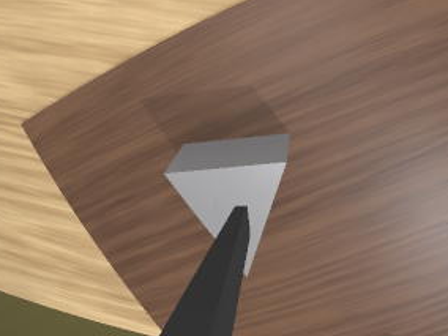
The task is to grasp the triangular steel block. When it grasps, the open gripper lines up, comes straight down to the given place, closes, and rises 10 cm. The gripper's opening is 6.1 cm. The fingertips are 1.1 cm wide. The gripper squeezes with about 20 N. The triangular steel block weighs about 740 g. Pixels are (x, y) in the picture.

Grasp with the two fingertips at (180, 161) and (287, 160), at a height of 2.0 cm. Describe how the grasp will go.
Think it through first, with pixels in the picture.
Way in: a finger hits the triangular steel block at (165, 175).
Answer: A finger hits the triangular steel block on the way in.
